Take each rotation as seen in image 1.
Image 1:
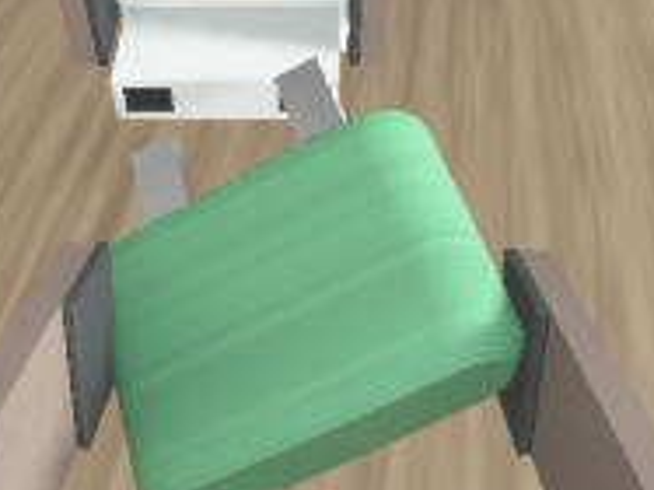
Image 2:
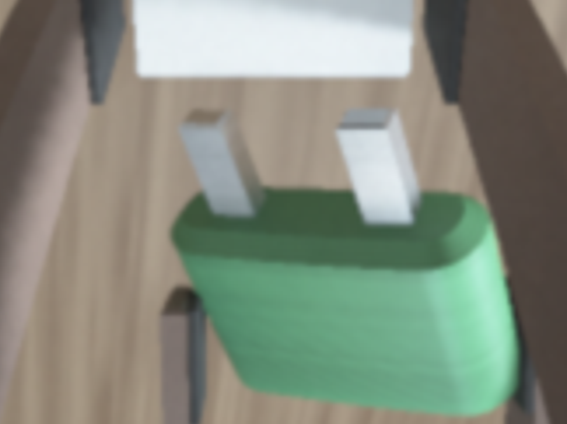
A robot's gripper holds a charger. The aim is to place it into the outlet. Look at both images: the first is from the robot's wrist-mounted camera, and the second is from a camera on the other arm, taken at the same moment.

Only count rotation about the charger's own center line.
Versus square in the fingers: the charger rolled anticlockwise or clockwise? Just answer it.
Anticlockwise
